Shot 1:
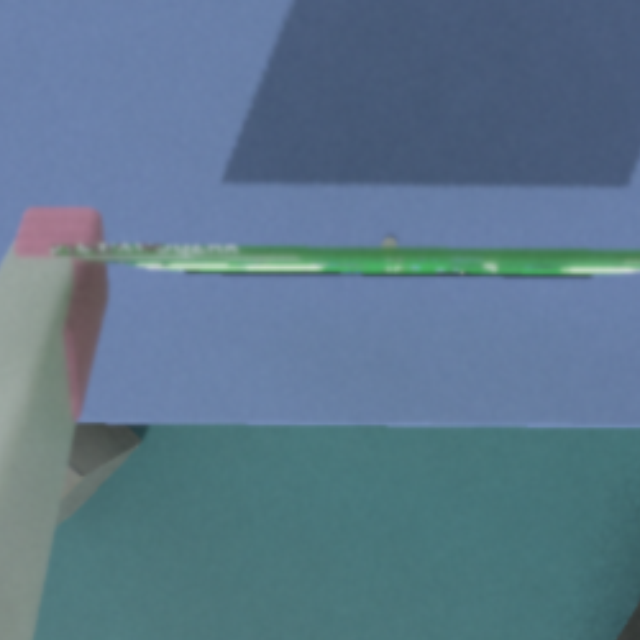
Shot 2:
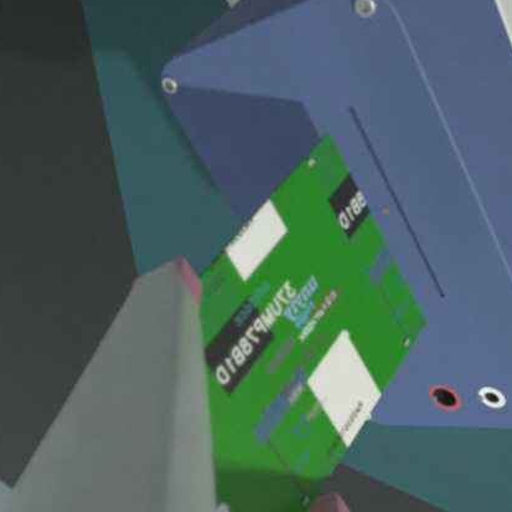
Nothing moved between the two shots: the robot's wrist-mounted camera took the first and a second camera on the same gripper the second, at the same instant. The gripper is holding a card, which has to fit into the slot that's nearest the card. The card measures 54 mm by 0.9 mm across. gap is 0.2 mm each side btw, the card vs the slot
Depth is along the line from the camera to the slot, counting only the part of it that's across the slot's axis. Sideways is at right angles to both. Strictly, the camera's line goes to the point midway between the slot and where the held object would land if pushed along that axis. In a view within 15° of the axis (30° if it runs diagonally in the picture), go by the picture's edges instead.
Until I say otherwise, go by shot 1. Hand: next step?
It's lined up and straight, so slide it straight in.
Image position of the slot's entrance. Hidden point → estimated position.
(389, 270)
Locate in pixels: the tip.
(389, 268)
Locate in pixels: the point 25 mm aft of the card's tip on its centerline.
(389, 265)
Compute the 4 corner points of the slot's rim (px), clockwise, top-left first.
(192, 263), (585, 267), (585, 277), (192, 274)
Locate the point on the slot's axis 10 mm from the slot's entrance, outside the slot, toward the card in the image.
(389, 269)
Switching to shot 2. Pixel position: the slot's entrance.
(398, 207)
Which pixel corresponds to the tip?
(379, 232)
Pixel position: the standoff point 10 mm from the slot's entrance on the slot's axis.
(380, 232)
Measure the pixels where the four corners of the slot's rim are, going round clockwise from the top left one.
(348, 111), (353, 109), (443, 293), (438, 294)
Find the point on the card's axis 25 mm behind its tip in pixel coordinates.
(329, 300)
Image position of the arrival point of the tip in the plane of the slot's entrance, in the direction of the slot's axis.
(398, 207)
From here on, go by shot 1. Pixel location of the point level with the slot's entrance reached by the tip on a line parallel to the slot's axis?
(389, 270)
